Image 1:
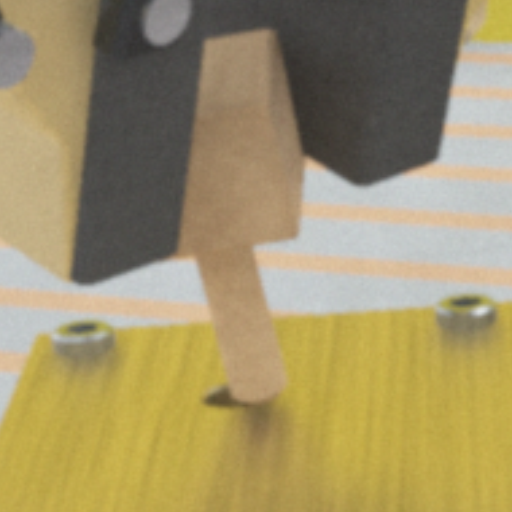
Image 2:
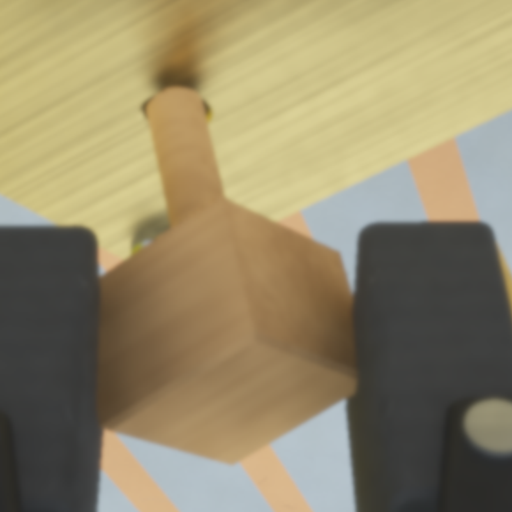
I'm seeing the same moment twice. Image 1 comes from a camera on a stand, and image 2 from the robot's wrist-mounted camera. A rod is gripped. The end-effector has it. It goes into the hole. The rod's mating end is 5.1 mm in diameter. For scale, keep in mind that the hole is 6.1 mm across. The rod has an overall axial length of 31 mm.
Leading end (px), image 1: (261, 395)
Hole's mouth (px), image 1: (236, 394)
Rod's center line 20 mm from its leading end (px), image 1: (208, 194)
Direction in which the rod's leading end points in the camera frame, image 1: [0.17, 0.83, 0.53]
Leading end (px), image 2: (172, 98)
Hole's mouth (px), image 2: (175, 113)
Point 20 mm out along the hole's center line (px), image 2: (171, 308)
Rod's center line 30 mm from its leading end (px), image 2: (240, 397)
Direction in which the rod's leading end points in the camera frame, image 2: [-0.26, -0.74, 0.62]
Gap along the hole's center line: 0 mm
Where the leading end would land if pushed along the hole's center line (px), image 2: (172, 94)
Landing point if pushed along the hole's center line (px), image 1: (262, 400)
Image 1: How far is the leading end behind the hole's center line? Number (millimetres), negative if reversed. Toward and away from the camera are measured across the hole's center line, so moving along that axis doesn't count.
-2
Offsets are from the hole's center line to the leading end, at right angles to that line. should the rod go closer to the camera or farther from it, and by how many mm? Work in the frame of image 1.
farther from the camera, 2 mm
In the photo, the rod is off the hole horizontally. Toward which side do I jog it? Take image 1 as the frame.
The left side
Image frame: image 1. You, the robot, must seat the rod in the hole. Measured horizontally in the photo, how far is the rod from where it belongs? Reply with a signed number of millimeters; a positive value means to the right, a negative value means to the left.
+2 mm
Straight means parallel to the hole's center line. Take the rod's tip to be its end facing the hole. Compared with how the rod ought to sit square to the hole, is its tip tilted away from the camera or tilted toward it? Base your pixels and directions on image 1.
Away from the camera
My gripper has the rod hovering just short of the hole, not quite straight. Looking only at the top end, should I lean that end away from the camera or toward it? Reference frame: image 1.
Away from the camera.
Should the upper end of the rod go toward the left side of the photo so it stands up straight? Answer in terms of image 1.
No
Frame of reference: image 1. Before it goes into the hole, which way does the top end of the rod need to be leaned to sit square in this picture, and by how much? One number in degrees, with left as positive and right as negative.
-8°
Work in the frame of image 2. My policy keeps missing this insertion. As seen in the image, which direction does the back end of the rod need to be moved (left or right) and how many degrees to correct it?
Left, 11 degrees
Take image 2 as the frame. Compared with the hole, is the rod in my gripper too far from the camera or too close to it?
It's too close to the camera.
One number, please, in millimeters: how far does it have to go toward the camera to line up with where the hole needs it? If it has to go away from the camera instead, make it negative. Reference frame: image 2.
-3 mm
